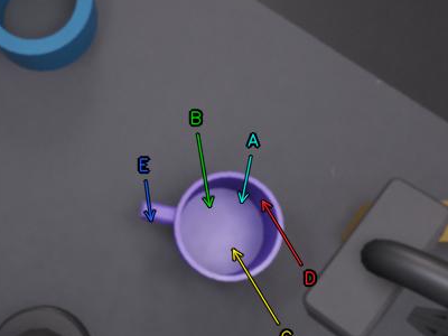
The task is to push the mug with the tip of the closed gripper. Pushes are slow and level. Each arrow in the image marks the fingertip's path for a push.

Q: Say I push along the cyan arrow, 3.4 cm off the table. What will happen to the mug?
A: It slides, and turns clockwise by about 20° (seen from above).

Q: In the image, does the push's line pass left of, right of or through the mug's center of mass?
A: Right of it

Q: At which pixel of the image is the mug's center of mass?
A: (216, 227)

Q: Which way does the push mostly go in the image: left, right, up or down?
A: down

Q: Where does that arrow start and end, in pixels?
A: From (250, 156) to (241, 202)
